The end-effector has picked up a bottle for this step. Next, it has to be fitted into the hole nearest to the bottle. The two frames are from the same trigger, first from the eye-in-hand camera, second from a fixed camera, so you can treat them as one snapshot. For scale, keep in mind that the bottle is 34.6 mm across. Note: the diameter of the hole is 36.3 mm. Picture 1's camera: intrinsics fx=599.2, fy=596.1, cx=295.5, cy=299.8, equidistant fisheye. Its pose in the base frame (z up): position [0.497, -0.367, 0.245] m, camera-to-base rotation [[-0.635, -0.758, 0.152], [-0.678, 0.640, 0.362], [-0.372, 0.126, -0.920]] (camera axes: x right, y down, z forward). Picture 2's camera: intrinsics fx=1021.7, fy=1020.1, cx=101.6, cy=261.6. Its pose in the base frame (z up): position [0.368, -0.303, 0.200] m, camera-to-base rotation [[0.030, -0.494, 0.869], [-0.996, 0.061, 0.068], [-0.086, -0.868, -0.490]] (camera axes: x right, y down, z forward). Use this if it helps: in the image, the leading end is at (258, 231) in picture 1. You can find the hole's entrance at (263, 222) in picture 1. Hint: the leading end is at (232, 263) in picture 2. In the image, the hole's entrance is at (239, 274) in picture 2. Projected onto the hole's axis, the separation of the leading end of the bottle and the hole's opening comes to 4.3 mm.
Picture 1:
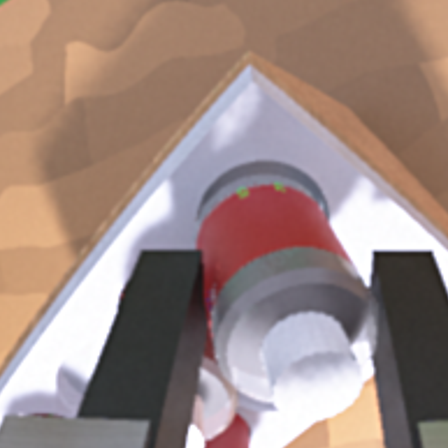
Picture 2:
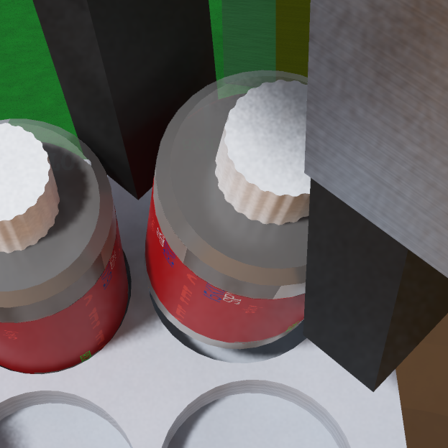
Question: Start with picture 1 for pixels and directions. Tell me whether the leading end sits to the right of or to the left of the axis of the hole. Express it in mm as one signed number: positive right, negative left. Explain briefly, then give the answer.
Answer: Leading end at (258, 231), hole at (263, 222)
Gap along the axis ≈ 4.3 mm
Pushed straight in, it lands at (257, 223)
Its miss has a component of 5.7 px left
Scale that way ≈ 3.68 px/mm
Offset = 5.7 / 3.68 = 1.5 mm
Answer: -1.5
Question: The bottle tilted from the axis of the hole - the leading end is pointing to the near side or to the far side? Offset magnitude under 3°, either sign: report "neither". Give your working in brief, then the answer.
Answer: If it were straight, the bottle would be seen about 29° from end-on
It's seen about 30° from end-on
Its tail end leans 30 - 29 = 1° to the far side, so its leading end points to the near side
Answer: neither
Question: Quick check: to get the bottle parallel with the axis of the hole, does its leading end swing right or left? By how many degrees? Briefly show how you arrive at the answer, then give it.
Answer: Leading end at (258, 231)
50 mm back along its center line: (303, 348)
If it were straight, that would be at (272, 351)
The difference has a component of 31.4 px right
At about 5.06 px/mm, that's 31.4 / 5.06 = 6.2 mm
Its tail end leans asin(6.2 / 50) = 7° that way, so its leading end points left
Answer: right, 7°
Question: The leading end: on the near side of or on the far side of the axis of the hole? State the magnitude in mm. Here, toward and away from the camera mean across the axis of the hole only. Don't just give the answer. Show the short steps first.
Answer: Picture 1: leading end at (258, 231), hole at (263, 222)
Picture 2: leading end at (232, 263), hole at (239, 274)
Let g be the gap along the axis, d the offset away from picture 1's camera, and s the offset to the right in picture 1
s ≈ -1.6 mm
In picture 1 it looks 2.3 mm out along the axis: 0.46 g + 0.89 d + 0.01 s = 2.3
In picture 2 it looks 2.0 mm out along the axis: 0.36 g - 0.79 d - 0.5 s = 2.0
Solving: g = 4.2 mm, d = 0.4 mm
Answer: far side, 0.4 mm
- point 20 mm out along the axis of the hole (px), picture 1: (268, 259)
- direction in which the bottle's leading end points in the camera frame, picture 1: [-0.23, -0.56, 0.79]
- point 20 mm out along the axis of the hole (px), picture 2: (243, 235)
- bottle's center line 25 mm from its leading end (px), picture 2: (250, 222)
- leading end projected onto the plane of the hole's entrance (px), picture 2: (231, 271)
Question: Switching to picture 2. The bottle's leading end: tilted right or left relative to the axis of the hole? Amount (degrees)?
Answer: left, 6°
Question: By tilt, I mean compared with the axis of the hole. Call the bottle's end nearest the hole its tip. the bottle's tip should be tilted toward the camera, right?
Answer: yes
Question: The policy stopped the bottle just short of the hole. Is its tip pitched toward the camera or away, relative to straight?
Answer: Its tip is pitched away from the camera.
